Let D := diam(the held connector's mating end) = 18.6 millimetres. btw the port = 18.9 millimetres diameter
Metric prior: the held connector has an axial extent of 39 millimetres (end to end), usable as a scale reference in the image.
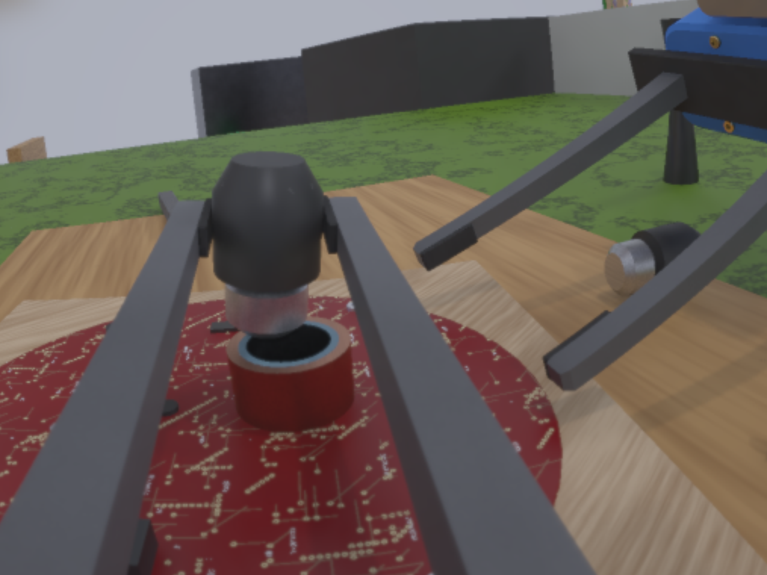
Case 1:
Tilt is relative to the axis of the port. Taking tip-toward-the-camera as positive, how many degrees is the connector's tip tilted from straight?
-4 degrees
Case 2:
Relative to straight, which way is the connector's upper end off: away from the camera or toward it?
Its upper end is off toward the camera.
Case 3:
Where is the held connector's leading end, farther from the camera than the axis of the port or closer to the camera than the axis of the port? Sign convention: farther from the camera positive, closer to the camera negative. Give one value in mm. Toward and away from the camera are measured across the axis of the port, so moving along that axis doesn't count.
6.2
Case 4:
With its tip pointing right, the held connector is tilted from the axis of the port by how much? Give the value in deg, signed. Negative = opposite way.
-7
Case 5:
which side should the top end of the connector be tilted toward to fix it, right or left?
left
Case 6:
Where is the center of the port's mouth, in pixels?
(288, 342)
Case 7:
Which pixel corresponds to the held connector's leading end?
(266, 324)
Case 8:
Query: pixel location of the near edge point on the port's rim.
(291, 362)
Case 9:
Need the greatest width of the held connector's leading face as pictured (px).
57 px
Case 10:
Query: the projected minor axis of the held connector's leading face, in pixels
27 px
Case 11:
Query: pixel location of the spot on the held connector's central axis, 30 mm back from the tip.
(267, 199)
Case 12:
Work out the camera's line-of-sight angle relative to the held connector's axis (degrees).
61 degrees
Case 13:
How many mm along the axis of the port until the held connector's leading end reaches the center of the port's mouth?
2.1 mm
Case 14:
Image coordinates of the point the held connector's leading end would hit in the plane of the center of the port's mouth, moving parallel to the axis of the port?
(267, 332)
